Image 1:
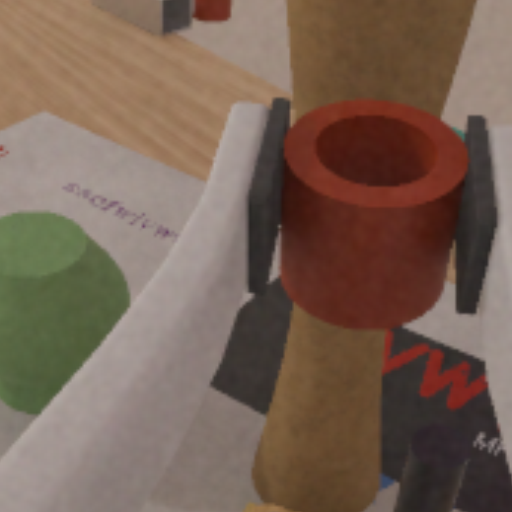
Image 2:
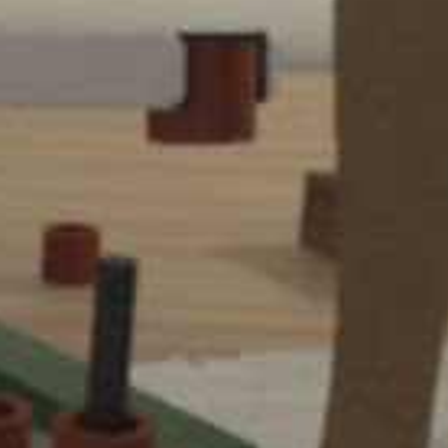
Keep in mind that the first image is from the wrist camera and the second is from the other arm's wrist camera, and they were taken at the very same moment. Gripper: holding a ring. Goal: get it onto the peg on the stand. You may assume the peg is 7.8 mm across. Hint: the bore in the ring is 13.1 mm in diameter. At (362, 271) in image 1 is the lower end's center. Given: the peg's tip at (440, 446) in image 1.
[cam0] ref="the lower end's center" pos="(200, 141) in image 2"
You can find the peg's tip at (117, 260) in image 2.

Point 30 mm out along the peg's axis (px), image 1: (489, 258)
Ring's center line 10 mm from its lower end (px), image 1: (370, 205)
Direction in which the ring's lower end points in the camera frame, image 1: [-0.02, 0.86, 0.50]
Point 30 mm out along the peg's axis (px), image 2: (130, 97)
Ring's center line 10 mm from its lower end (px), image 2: (201, 85)
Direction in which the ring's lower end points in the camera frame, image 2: [0.02, 0.98, 0.18]
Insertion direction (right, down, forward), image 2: [-0.05, 0.96, 0.28]
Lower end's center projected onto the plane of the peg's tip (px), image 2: (190, 257)
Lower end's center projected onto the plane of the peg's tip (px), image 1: (341, 402)

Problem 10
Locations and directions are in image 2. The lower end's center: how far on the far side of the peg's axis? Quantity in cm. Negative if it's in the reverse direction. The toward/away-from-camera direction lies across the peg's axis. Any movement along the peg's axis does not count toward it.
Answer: 0.62

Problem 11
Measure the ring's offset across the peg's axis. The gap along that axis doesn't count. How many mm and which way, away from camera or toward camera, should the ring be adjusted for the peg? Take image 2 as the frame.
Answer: 6.2 mm toward the camera.

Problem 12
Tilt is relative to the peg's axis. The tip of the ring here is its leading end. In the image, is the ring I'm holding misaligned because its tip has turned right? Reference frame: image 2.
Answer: Yes

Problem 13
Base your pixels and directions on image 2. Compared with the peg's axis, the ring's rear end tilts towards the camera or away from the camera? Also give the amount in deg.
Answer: 5.6 degrees away

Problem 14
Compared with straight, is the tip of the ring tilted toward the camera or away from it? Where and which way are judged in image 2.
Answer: The tip is tilted 5.6° toward the camera.

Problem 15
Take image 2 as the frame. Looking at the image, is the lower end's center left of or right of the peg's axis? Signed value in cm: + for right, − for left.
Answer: 1.31

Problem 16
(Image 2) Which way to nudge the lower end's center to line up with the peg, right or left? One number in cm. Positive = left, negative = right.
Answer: 1.31

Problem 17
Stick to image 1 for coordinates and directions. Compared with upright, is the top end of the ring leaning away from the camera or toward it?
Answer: toward
